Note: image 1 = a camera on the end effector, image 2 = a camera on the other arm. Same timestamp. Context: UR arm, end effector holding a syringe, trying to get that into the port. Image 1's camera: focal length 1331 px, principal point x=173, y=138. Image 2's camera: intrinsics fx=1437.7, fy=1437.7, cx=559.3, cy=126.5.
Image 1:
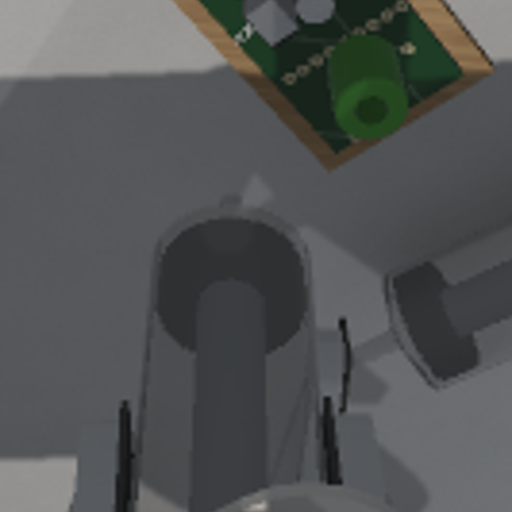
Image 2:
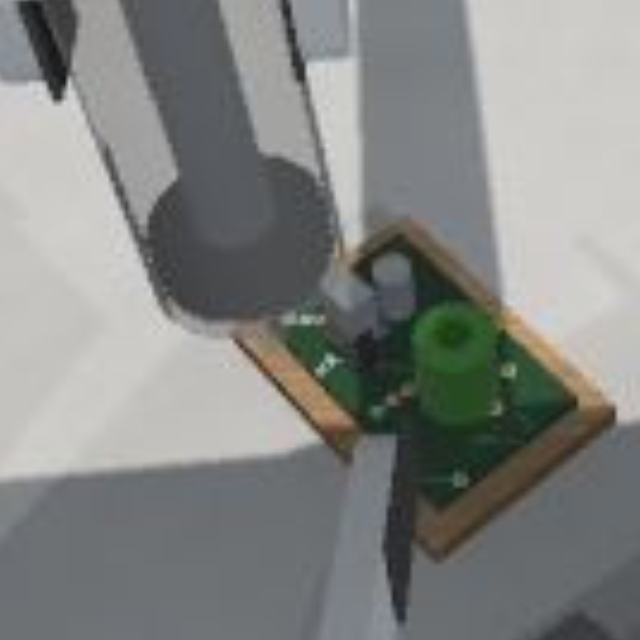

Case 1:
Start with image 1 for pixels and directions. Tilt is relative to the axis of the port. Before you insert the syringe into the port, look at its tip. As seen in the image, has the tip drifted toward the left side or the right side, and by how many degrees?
The right side, 2 degrees

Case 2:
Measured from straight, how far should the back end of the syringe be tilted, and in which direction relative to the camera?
2°, away from the camera

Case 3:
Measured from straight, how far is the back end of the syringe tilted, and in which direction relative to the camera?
2°, toward the camera

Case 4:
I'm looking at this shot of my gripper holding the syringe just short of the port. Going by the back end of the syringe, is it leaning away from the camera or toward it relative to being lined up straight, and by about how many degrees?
Toward the camera, 2°

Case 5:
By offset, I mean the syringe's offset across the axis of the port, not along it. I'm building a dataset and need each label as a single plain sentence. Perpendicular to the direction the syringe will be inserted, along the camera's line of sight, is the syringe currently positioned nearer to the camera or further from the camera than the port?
It is positioned further from the camera.

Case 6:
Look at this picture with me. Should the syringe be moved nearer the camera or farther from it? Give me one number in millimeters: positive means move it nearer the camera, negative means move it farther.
+5.0 mm

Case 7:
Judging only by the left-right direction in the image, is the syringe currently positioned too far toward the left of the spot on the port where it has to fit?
Yes

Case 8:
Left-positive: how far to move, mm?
-21.5 mm
